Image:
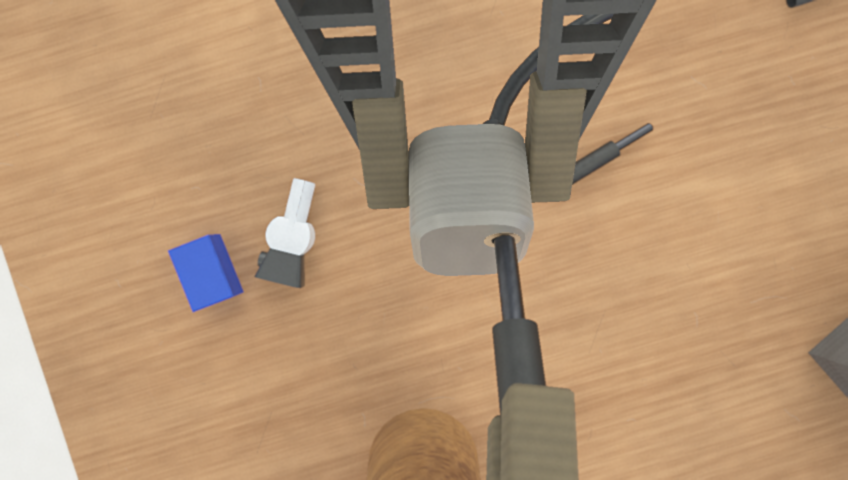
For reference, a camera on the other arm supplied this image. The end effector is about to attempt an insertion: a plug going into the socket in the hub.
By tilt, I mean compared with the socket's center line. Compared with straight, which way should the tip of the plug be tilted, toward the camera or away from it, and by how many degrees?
Toward the camera, 8°
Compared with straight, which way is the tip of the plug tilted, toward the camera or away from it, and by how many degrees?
Away from the camera, 8°
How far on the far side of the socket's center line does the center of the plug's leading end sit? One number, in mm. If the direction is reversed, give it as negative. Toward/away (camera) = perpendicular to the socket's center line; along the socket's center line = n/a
-2
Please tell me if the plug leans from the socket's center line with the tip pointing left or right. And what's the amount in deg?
Left, 1 degree
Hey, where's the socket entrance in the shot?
(502, 240)
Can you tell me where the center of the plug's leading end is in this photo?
(504, 238)
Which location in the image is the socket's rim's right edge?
(513, 239)
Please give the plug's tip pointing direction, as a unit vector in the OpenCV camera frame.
[-0.02, -0.85, 0.53]
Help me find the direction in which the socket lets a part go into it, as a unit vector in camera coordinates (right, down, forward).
[-0.02, -0.91, 0.41]
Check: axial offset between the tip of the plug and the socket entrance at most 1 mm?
Yes
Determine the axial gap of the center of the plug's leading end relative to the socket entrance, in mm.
1 mm
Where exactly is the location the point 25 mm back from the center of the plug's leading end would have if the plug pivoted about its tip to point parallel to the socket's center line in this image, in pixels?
(516, 372)
